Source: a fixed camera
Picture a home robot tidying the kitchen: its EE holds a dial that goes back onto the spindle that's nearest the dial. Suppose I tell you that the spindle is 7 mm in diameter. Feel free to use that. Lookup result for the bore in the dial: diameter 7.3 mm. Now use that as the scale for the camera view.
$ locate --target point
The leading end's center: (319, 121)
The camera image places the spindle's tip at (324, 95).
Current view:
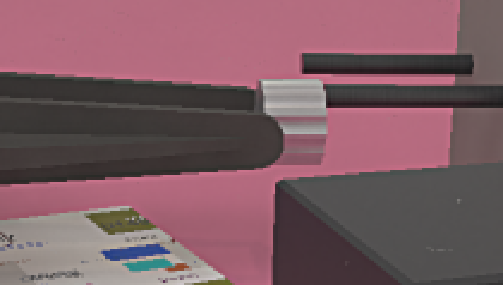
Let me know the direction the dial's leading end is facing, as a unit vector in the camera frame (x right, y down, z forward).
[0.98, -0.01, 0.18]
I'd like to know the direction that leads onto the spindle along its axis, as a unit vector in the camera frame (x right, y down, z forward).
[0.98, -0.01, 0.19]
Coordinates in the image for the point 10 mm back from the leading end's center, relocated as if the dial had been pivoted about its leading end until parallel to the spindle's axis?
(286, 121)
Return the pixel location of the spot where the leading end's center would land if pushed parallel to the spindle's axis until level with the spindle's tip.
(324, 121)
